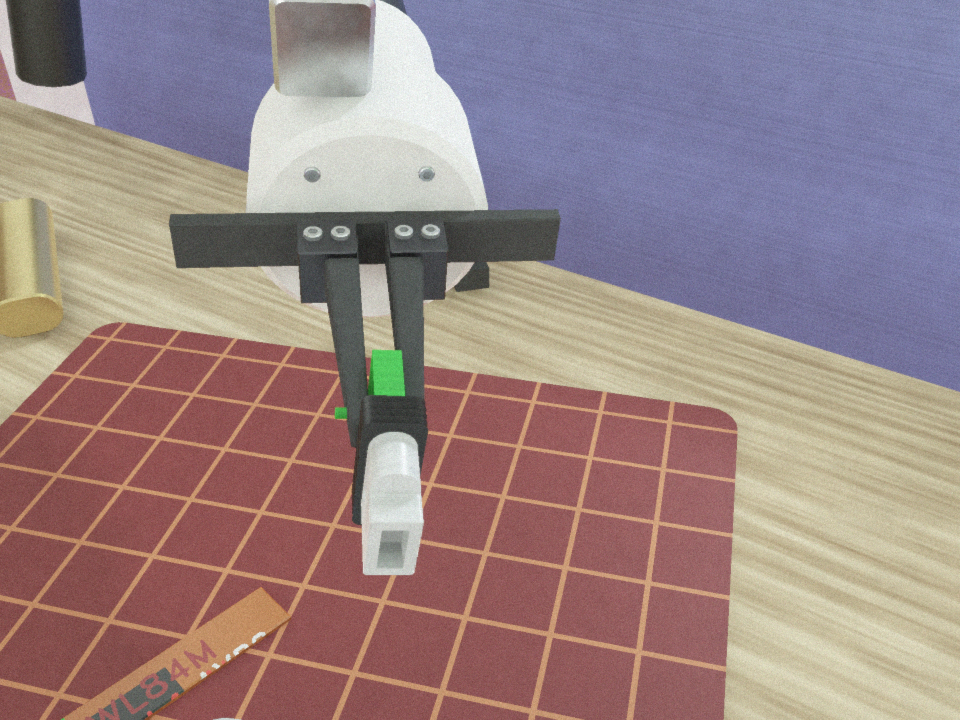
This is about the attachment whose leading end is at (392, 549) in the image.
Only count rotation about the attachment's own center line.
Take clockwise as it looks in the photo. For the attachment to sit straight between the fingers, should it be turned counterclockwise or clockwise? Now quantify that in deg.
counterclockwise, 5°
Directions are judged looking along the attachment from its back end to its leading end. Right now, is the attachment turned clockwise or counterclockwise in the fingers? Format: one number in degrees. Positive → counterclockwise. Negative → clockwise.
5
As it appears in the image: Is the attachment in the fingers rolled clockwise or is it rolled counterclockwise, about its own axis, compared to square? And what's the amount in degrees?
clockwise, 5°
